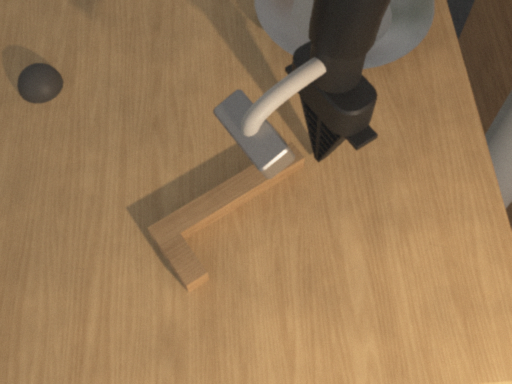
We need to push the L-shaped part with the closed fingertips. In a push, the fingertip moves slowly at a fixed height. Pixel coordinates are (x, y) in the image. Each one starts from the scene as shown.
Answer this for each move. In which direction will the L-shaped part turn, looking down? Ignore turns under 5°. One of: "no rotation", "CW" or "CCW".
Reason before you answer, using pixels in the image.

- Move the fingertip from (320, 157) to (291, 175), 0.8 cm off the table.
Center of mass: (219, 210)
Looking along the push, its line passes 0.8 cm left of the center of mass.
The fingertip meets that side 61° from head-on, so it slides along it, and the force ends up near the center of mass.
Answer: no rotation

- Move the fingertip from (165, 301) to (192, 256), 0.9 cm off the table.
Center of mass: (219, 210)
Looking along the push, its line passes 0.1 cm right of the center of mass.
That leaves almost no lever to turn it.
Answer: no rotation

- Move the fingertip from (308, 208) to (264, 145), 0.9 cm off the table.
Center of mass: (219, 210)
Looking along the push, its line passes 7.1 cm right of the center of mass.
Pushing on the right turns it counterclockwise.
Answer: CCW

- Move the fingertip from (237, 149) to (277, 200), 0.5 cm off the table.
Center of mass: (219, 210)
Looking along the push, its line passes 5.1 cm left of the center of mass.
Pushing on the left turns it clockwise.
Answer: CW

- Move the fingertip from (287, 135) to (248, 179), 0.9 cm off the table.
Center of mass: (219, 210)
Looking along the push, its line passes 0.1 cm left of the center of mass.
The fingertip meets that side 72° from head-on, so it slides along it, and the force ends up left of the center of mass.
That turns it clockwise.
Answer: CW

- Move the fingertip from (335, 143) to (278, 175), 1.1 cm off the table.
Center of mass: (219, 210)
The line of the push goes through the center of mass.
That leaves almost no lever to turn it.
Answer: no rotation
